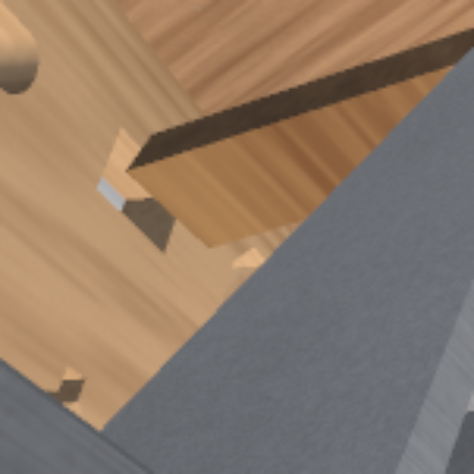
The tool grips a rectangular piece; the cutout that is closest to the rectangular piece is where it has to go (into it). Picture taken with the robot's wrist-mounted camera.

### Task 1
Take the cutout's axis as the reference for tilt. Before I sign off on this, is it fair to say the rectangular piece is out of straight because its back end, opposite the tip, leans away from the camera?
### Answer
No
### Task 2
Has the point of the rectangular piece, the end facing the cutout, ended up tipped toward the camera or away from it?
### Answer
Away from it
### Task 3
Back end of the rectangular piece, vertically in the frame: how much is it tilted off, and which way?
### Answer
11.0°, up
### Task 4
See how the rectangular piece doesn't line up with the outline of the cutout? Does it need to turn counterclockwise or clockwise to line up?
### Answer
counterclockwise
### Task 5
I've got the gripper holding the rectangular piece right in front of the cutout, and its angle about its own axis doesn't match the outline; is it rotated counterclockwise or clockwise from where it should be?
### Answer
It's rotated 14.6° clockwise from where it should be.
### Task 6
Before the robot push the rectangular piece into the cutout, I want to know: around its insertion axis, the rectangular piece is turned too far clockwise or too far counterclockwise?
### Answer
Too far clockwise
